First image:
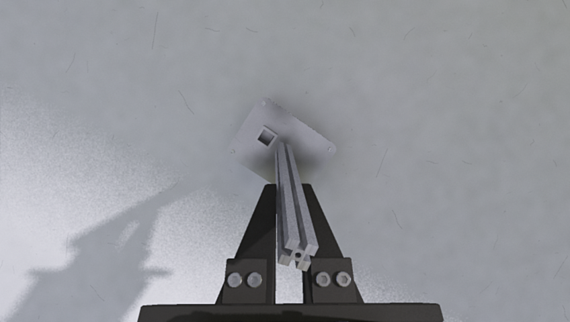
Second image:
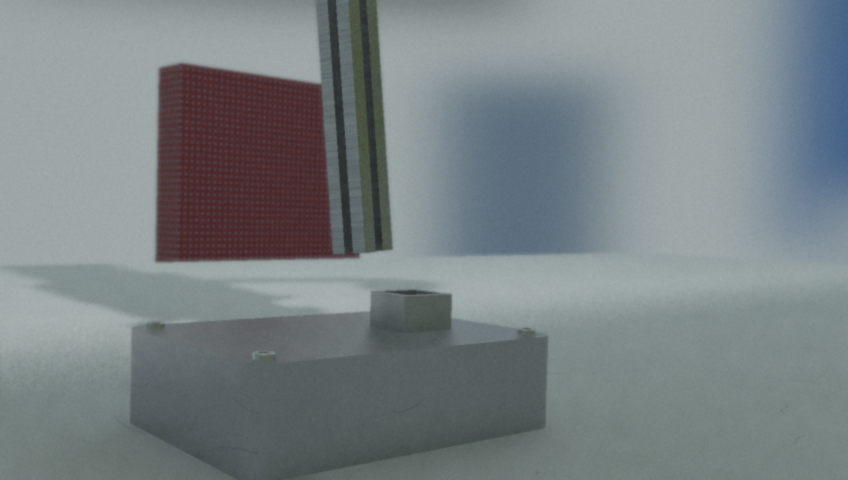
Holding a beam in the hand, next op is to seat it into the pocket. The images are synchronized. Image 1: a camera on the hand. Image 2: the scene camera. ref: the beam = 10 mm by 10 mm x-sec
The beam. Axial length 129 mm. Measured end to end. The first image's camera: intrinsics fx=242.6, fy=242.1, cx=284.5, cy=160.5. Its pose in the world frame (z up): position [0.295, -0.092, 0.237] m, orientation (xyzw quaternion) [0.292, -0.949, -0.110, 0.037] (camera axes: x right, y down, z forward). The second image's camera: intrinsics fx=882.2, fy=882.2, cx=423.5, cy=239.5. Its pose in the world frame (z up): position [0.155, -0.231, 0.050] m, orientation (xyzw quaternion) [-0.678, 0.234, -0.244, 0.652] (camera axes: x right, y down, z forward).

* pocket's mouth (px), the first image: (265, 137)
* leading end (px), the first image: (282, 148)
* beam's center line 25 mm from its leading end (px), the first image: (284, 157)
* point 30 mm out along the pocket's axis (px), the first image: (262, 143)
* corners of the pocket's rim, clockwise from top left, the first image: (264, 129), (274, 136), (267, 146), (257, 139)
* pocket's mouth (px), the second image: (411, 292)
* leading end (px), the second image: (363, 251)
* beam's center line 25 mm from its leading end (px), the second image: (355, 145)
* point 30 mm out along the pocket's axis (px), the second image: (414, 171)
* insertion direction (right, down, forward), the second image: [-0.03, 1.00, 0.03]
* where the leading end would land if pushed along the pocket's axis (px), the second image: (362, 295)
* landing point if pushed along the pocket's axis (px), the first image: (282, 146)
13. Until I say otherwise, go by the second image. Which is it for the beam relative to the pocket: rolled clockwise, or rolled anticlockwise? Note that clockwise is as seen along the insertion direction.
anticlockwise
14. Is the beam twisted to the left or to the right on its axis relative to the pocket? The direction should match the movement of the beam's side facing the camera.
right
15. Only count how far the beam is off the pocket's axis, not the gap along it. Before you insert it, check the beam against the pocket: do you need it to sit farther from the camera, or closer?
Farther
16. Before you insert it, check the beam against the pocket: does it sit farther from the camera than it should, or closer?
Closer
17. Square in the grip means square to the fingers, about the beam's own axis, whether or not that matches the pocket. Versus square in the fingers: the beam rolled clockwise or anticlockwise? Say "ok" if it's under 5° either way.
clockwise
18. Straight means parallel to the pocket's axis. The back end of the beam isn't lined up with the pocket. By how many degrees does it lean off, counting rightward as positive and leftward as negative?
-5°
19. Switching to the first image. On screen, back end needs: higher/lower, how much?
Higher, 5°
